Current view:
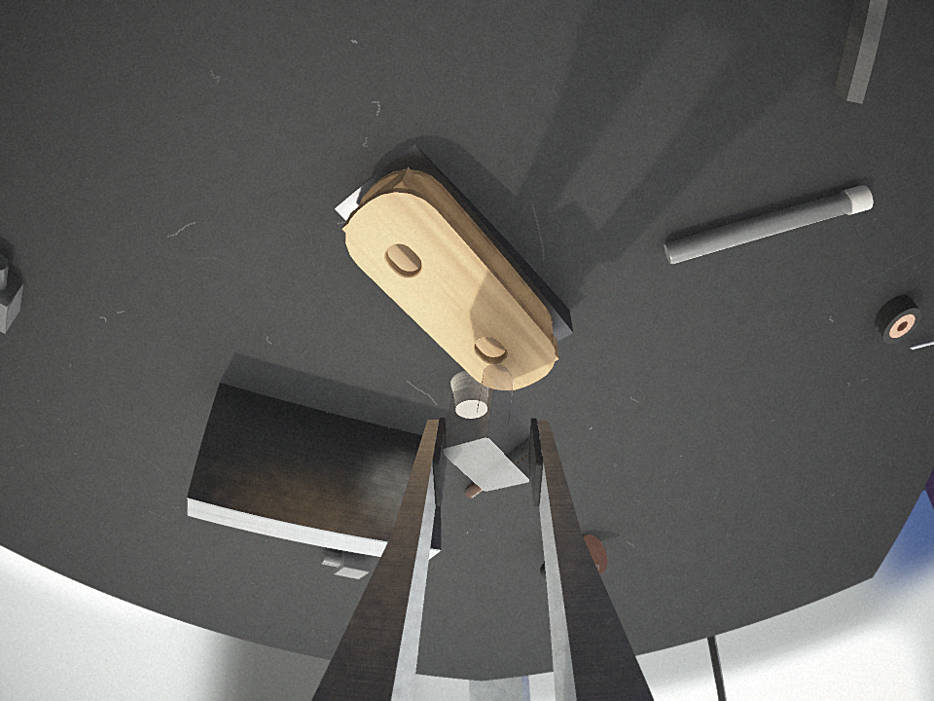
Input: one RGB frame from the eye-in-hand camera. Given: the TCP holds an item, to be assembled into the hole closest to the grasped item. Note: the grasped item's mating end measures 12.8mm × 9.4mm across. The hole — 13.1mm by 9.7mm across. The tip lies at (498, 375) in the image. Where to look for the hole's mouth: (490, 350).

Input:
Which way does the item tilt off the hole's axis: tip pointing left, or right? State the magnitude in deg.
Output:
Right, 5°
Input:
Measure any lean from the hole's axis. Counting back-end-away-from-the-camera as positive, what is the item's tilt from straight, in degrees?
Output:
3 degrees
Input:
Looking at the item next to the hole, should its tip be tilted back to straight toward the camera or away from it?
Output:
Its tip should be tilted back away from the camera.
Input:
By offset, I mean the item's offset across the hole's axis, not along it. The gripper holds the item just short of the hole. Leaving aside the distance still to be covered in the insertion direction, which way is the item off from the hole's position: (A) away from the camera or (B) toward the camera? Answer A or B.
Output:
A
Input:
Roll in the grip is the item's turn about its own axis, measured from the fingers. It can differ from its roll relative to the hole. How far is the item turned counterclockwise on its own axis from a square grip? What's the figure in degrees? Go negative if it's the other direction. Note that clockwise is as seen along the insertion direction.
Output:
+32
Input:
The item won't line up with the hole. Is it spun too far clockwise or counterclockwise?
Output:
It's spun 5° too far clockwise.
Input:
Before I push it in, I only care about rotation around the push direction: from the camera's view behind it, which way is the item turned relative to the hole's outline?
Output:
Clockwise
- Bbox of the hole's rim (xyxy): [474, 337, 506, 363]
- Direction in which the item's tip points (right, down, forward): [0.14, -0.70, 0.70]
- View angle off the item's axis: 47°
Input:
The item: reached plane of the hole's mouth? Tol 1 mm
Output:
No
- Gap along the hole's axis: 5.3 mm
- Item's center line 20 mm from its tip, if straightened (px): (497, 415)
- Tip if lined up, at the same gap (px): (490, 360)
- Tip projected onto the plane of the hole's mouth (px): (498, 365)
